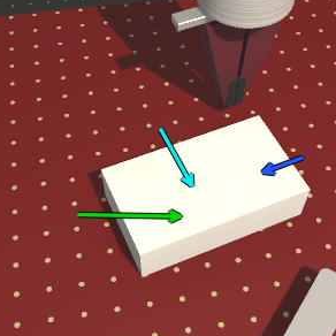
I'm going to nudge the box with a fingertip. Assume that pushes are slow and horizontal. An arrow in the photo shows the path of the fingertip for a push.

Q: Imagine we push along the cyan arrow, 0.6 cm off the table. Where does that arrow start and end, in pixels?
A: From [160, 129] to [191, 184]

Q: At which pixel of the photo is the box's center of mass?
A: [203, 192]

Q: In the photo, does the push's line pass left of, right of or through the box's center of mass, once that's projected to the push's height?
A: Through it

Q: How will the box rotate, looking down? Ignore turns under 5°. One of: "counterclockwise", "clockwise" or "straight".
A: straight
